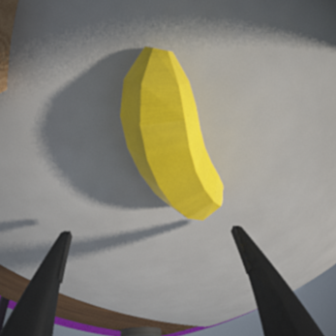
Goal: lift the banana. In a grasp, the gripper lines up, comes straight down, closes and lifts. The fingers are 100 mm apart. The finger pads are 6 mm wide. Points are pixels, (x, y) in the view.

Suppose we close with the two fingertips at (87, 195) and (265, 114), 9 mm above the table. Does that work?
Yes.
